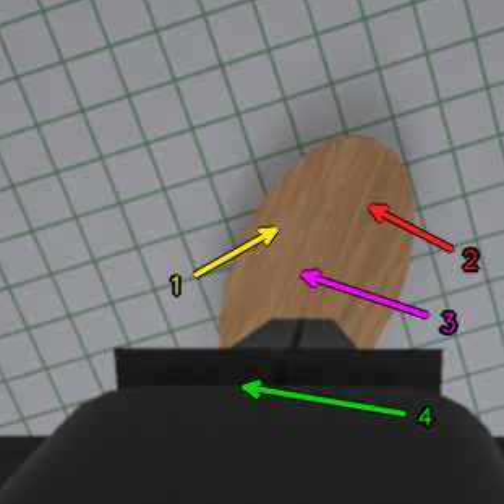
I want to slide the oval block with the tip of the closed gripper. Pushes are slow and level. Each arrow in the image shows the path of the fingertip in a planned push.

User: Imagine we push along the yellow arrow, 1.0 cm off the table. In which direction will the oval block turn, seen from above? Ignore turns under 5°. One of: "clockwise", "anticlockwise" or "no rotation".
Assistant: clockwise
